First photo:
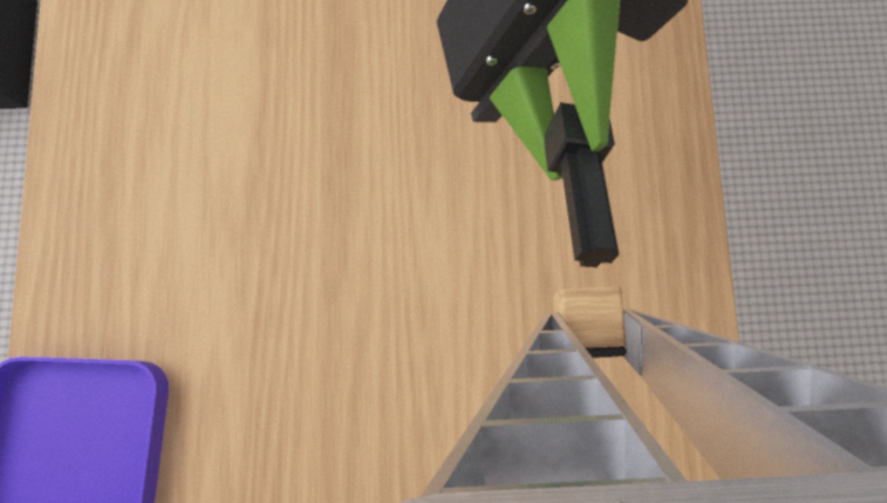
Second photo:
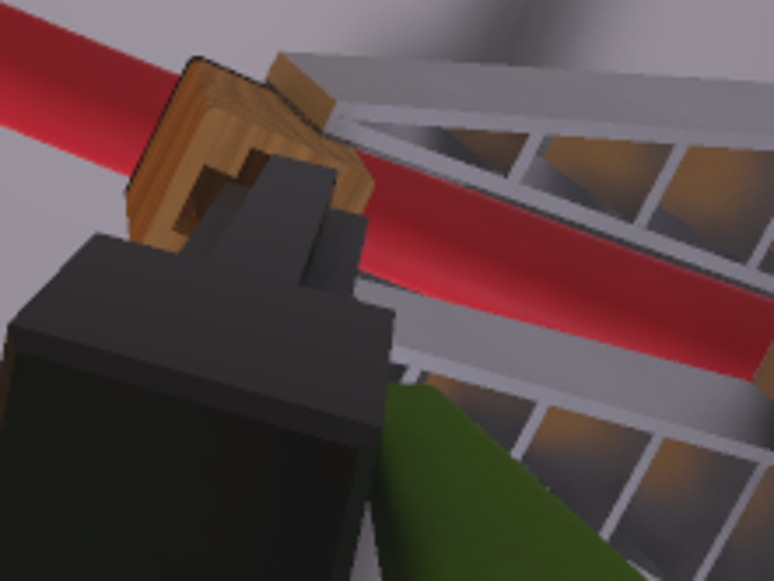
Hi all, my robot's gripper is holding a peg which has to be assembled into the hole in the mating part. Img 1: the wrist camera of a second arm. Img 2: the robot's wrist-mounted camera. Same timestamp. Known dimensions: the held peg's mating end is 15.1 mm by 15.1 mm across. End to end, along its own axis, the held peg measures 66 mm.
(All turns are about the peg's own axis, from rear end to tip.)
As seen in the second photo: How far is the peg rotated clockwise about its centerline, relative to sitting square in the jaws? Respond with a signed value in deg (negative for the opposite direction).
+11.3

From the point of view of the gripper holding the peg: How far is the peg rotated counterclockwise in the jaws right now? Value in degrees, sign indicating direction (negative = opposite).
-11.3

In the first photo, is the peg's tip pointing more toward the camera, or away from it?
toward
